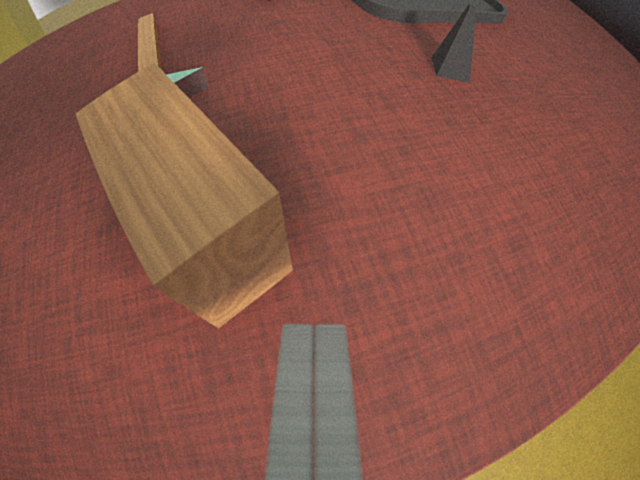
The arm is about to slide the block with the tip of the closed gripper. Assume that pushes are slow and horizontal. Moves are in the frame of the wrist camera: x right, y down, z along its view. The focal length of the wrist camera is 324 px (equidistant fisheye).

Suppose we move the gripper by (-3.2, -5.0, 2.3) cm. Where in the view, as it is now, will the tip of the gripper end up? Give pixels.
(231, 189)

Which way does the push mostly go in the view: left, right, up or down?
up

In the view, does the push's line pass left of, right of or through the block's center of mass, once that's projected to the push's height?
Right of it

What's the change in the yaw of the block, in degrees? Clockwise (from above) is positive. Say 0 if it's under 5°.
-9
